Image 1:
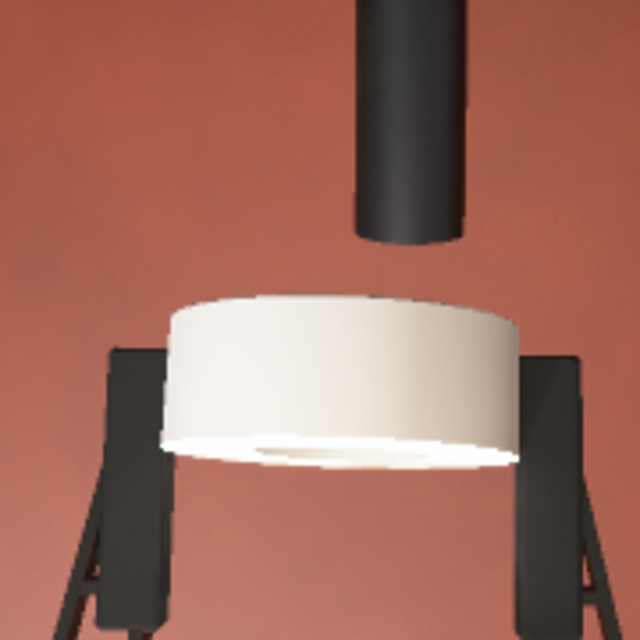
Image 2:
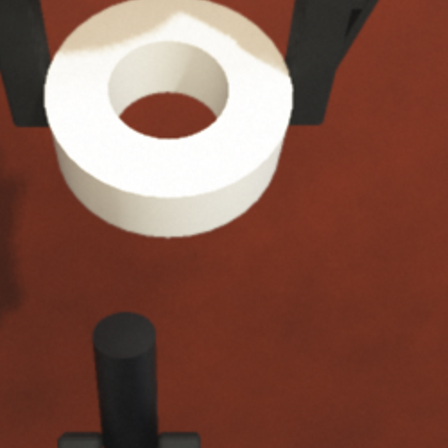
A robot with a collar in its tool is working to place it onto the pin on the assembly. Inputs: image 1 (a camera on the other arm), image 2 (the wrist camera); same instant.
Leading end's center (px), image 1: (345, 325)
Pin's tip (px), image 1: (409, 232)
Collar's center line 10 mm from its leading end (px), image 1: (342, 417)
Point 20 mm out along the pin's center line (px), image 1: (407, 446)
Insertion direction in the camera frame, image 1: [0.01, -0.99, -0.15]
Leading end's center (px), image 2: (167, 136)
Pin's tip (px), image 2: (124, 334)
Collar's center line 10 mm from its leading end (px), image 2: (168, 103)
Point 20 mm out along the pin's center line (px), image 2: (118, 232)
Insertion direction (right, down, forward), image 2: [0.02, 0.81, 0.59]
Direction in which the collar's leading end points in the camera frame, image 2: [0.00, 0.47, 0.88]
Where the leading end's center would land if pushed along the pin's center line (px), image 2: (168, 218)
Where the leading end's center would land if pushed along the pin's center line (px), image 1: (346, 169)
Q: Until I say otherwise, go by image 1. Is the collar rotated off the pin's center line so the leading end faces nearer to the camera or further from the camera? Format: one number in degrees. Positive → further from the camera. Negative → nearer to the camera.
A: 26
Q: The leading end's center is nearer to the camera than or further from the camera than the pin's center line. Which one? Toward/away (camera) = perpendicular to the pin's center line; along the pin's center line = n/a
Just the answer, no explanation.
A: Further
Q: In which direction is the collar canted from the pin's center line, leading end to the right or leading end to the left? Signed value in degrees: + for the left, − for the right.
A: -1
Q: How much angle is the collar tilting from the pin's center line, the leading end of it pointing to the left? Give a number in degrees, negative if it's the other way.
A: -1
